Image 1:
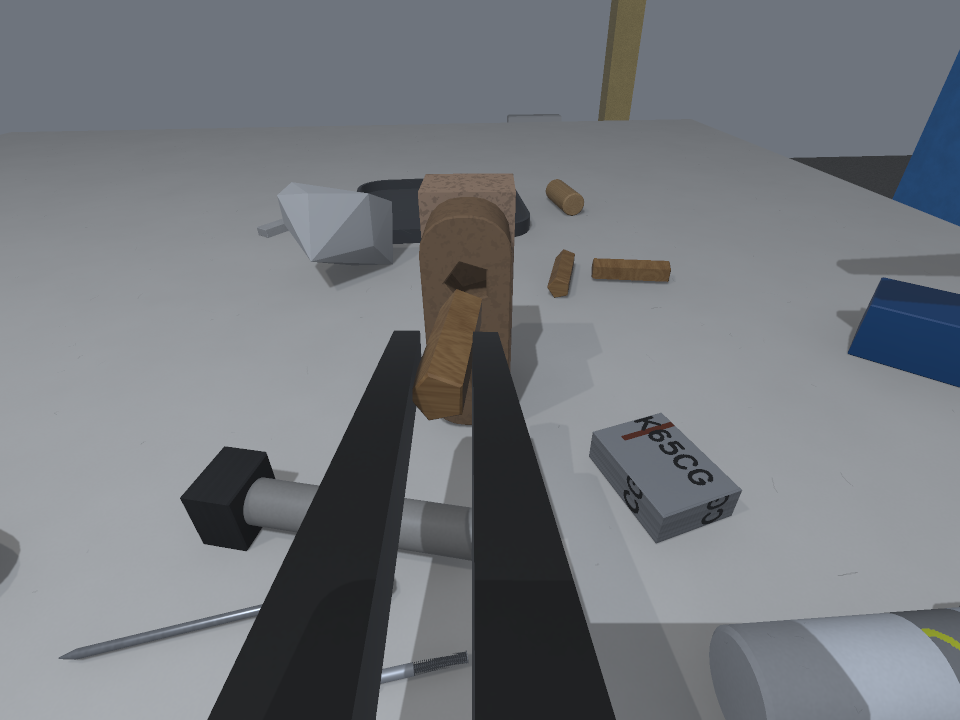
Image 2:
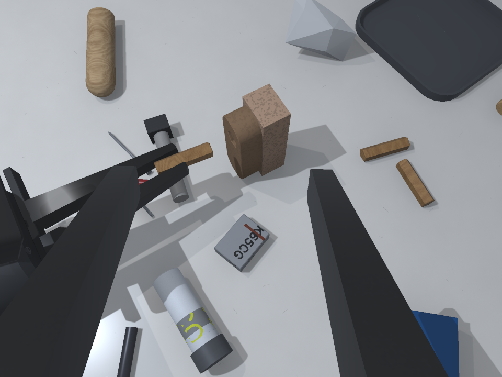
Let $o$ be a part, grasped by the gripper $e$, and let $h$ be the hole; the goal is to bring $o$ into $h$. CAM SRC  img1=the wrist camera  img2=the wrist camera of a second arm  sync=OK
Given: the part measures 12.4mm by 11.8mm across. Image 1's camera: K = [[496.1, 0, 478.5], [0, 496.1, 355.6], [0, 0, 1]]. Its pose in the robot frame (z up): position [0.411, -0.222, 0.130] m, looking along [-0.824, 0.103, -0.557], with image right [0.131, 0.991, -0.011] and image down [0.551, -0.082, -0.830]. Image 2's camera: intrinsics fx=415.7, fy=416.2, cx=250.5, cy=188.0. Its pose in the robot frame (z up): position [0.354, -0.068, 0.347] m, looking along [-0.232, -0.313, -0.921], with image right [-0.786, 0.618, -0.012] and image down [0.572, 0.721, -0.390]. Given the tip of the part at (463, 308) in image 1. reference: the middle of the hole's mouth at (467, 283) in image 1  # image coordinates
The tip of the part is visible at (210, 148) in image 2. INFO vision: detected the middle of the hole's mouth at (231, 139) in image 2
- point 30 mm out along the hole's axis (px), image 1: (463, 332)
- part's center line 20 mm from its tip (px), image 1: (453, 343)
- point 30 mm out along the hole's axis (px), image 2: (197, 156)
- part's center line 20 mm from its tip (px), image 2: (186, 157)
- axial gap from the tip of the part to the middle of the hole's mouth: 18.4 mm
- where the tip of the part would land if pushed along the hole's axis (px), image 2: (231, 138)
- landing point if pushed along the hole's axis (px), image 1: (466, 280)
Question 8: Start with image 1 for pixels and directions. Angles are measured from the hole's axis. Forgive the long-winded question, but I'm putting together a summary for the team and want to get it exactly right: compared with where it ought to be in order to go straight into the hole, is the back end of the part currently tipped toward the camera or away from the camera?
Toward
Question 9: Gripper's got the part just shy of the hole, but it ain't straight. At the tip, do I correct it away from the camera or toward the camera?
Toward
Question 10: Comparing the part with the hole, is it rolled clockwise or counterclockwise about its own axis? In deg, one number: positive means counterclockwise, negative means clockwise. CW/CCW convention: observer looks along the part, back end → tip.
-2.2
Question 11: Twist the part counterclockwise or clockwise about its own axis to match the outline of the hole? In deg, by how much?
2.2° counterclockwise
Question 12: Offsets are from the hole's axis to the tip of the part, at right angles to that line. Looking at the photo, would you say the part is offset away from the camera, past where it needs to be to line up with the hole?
No
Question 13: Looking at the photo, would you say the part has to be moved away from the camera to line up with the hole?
Yes
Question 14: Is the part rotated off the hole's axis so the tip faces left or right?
right
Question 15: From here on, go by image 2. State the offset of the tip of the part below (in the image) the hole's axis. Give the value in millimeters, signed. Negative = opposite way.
-0.8
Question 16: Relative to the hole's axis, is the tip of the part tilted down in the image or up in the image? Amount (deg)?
5.4° down
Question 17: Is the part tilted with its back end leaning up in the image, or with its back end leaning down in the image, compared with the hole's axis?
up
